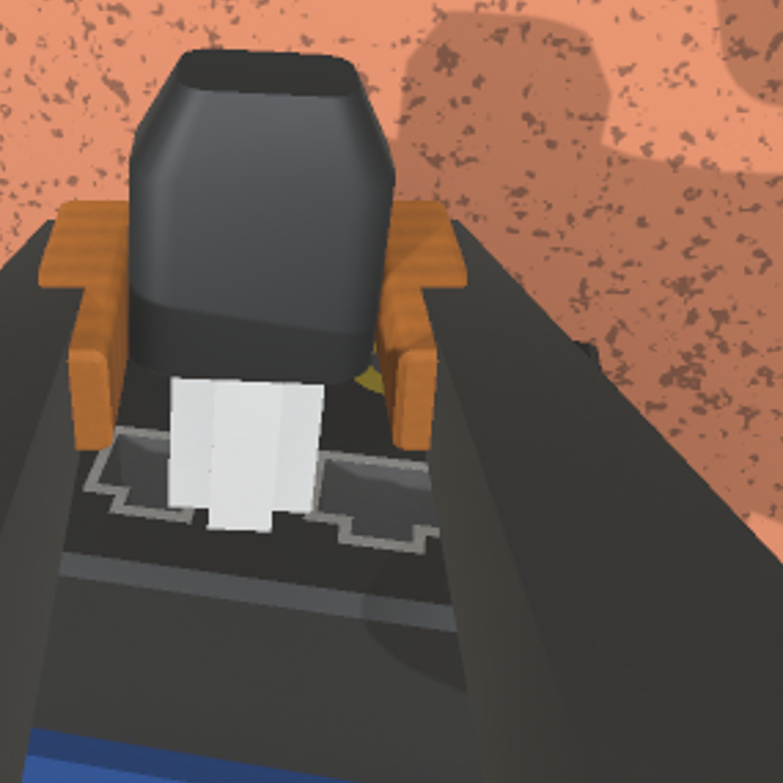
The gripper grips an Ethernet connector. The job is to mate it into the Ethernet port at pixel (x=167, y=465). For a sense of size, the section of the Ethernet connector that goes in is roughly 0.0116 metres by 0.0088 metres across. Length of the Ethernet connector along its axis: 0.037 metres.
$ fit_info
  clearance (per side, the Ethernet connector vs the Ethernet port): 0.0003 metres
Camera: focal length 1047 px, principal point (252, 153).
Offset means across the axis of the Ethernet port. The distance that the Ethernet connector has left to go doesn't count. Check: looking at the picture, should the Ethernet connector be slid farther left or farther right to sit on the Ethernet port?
Farther left
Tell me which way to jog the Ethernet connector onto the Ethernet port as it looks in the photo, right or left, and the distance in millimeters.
Left, 6.5 millimeters
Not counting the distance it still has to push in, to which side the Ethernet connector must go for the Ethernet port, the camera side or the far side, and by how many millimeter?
To the far side, 12.1 mm.
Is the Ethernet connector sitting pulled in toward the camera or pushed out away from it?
Pulled in toward the camera, 12.1 mm.
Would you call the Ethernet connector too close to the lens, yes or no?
Yes
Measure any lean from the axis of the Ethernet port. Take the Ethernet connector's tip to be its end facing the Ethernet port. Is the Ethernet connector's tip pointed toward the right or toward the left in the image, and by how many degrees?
Toward the left, 3°
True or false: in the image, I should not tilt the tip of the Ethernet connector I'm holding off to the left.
True
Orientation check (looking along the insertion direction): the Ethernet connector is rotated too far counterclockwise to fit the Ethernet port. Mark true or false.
True
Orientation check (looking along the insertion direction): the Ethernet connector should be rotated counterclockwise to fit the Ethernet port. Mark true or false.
False
